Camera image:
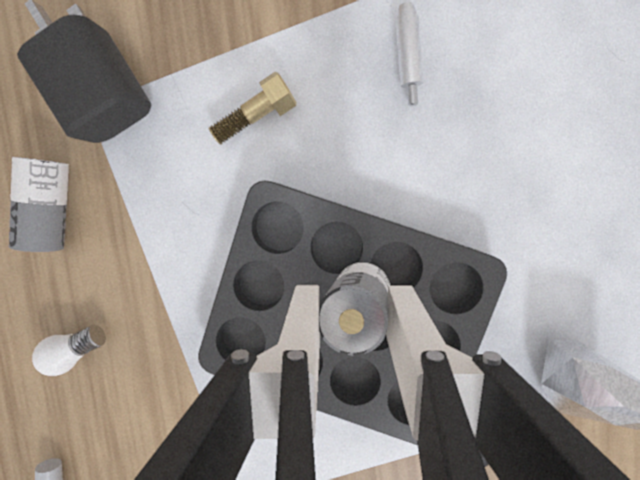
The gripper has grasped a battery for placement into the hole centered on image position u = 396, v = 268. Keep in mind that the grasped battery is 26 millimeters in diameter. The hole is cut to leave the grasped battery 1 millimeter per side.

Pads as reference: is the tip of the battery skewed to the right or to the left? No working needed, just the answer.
Right
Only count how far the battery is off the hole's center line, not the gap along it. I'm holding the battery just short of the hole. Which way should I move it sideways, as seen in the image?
Right.
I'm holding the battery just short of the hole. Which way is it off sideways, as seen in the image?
Left.
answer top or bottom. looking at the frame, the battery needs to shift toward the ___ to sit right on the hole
top
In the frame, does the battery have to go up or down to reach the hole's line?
It has to go up in the frame.
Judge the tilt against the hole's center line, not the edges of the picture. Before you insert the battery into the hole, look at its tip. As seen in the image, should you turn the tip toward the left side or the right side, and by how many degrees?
The left side, 8 degrees
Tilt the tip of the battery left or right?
Left
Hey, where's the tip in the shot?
(362, 289)
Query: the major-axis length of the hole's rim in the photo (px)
53 px
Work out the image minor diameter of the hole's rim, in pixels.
52 px
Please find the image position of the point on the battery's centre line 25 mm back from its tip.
(358, 302)
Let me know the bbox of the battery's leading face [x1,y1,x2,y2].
[336, 262, 390, 315]
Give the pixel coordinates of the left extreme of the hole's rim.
(369, 267)
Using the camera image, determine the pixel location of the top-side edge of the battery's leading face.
(363, 262)
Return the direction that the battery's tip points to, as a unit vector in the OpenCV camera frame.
[0.19, -0.11, 0.98]
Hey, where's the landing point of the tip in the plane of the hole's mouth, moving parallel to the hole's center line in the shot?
(361, 280)
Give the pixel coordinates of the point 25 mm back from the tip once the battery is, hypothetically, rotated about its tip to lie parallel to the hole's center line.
(365, 302)
